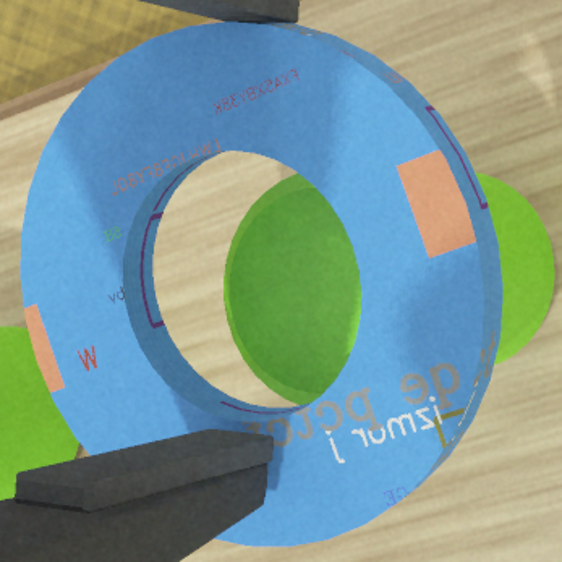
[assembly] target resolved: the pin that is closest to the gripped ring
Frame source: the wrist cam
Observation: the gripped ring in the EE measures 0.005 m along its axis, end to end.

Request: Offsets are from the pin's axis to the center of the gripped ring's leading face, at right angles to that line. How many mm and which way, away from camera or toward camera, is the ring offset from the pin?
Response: 1.0 mm away from the camera.
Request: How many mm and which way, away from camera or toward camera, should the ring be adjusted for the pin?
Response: 1.0 mm toward the camera.
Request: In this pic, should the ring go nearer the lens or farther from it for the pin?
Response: Nearer
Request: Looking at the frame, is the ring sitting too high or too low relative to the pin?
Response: Too high
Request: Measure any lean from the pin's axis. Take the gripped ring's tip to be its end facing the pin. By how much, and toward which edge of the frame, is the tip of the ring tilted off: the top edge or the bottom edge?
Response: 8° toward the top edge
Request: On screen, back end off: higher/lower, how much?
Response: Lower, 8°
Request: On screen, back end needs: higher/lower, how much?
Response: Higher, 8°
